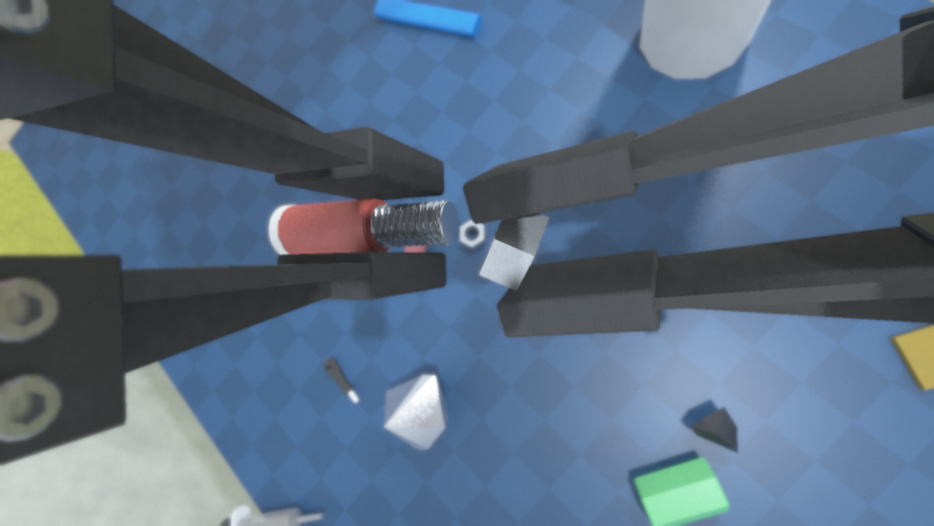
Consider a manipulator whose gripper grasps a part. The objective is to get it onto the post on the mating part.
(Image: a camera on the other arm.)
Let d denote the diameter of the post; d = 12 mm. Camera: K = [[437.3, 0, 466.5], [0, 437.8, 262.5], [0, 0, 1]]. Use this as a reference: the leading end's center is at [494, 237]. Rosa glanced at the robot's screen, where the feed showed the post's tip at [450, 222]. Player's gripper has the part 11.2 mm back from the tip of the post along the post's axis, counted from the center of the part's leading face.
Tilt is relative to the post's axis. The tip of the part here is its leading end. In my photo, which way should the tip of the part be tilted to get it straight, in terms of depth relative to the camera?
Away from the camera
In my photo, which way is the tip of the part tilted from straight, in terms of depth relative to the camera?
Toward the camera
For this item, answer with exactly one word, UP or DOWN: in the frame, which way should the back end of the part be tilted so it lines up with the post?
UP
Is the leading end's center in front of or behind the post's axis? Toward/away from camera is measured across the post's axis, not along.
Behind
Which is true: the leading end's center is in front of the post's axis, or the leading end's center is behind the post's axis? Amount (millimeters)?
2 mm behind
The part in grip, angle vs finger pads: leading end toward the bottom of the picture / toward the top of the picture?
Up
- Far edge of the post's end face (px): [459, 222]
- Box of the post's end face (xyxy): [440, 200, 459, 244]
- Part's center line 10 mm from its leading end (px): [530, 252]
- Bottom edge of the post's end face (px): [451, 244]
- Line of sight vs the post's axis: 64.8 deg
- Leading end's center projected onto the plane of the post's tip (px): [454, 238]
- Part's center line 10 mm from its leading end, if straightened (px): [532, 235]
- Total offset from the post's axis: 5 mm
